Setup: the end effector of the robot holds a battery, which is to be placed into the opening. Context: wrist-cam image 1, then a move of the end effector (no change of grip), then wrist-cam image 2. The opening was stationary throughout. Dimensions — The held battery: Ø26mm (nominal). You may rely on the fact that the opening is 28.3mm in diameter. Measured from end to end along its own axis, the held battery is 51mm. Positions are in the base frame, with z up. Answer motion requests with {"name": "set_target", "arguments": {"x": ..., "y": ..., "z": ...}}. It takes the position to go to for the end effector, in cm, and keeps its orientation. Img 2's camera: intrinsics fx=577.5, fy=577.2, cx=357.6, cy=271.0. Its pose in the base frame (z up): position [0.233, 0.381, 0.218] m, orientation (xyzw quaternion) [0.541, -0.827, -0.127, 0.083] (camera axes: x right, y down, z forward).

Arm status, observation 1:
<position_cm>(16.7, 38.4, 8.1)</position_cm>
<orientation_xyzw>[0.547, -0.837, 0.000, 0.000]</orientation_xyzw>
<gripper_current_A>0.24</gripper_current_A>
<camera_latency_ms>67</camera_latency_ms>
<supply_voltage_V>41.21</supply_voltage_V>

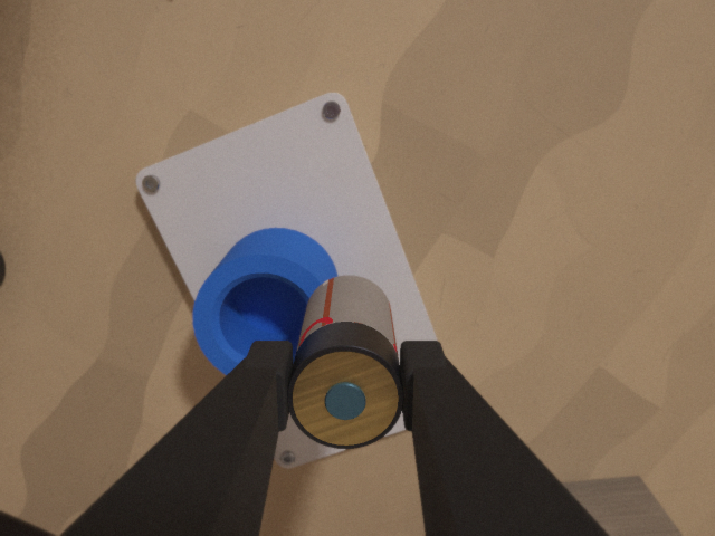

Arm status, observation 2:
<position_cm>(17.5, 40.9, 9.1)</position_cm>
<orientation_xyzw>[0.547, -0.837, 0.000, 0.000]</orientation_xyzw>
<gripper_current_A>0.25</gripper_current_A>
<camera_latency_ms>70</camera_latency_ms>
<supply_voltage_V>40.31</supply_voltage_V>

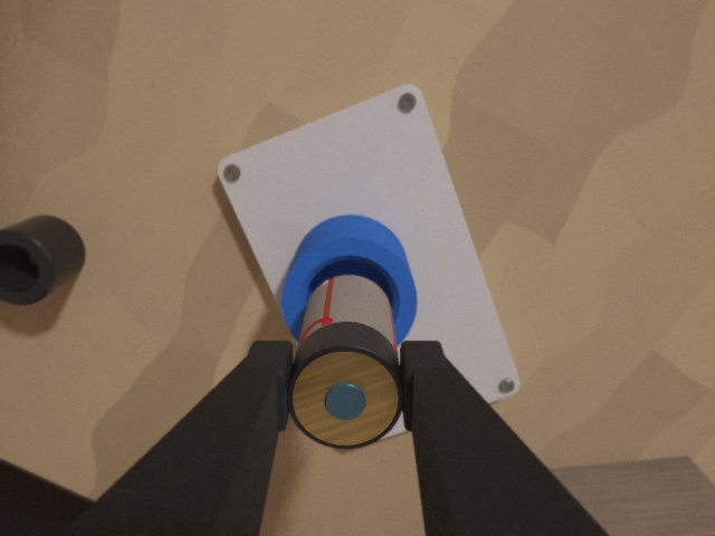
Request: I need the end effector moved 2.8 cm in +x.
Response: {"name": "set_target", "arguments": {"x": 20.3, "y": 40.9, "z": 9.1}}
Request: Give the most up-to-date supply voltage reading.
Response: 40.31 V
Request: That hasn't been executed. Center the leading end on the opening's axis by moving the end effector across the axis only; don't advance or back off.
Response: {"name": "set_target", "arguments": {"x": 17.5, "y": 40.9, "z": 9.1}}
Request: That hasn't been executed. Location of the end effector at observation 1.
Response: (16.7, 38.4, 8.1)
